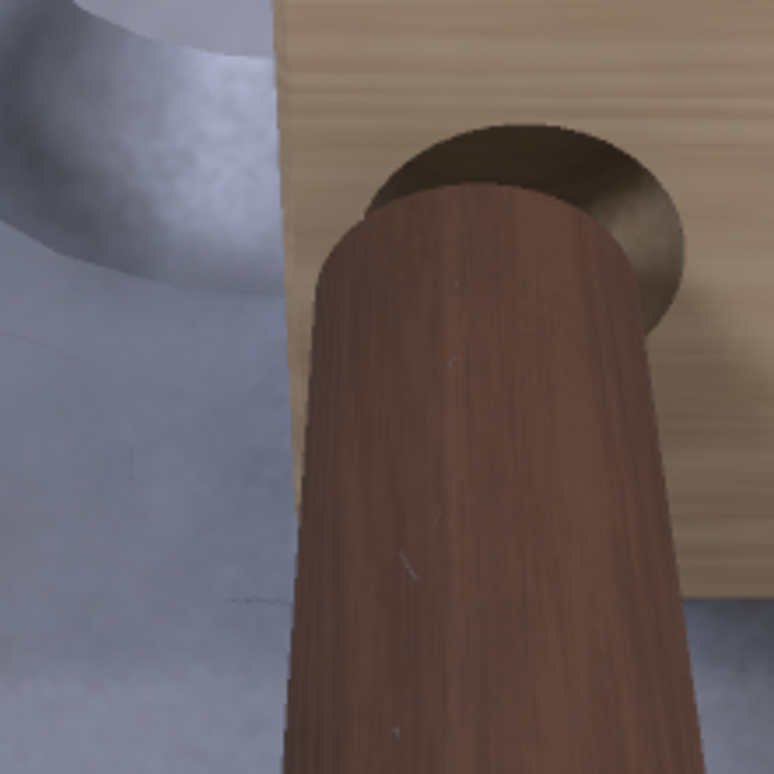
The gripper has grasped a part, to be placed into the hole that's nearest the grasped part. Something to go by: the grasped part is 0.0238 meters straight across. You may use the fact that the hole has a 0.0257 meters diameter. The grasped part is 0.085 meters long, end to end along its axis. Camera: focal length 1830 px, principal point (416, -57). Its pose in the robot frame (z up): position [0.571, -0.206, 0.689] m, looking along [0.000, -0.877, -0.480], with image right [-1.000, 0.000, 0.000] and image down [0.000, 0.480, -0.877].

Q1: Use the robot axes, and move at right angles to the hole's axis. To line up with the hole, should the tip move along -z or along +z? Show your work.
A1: Move right ≈ 3.5 mm, along [-1.00, 0.00, 0.07]
Move farther from the camera ≈ 2.4 mm, along [-0.07, 0.00, -1.00]
z: 3.5 × 0.07 + 2.4 × -1.0 = -2.2 mm
So: -z
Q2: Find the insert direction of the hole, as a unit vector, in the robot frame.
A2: [0.00, -1.00, 0.00]
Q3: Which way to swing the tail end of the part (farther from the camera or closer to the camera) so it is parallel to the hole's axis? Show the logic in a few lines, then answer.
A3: If it were straight, the part would be seen about 40° from end-on
It's seen about 44° from end-on
Its tail end leans 44 - 40 = 4° farther from the camera, so its tip points closer to the camera
So: Closer
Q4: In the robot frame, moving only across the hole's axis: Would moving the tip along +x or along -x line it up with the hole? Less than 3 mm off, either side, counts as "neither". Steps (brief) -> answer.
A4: Move right ≈ 3.5 mm, along [-1.00, 0.00, 0.07]
Move farther from the camera ≈ 2.4 mm, along [-0.07, 0.00, -1.00]
x: 3.5 × -1.0 + 2.4 × -0.07 = -3.7 mm
So: -x
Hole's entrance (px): (519, 260)
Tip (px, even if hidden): (475, 292)
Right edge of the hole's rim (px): (684, 251)
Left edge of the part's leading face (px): (337, 299)
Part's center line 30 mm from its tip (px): (487, 645)
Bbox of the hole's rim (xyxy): [355, 125, 684, 385]
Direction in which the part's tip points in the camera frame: [0.00, -0.55, 0.84]
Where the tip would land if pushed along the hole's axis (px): (473, 238)
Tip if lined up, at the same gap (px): (523, 315)
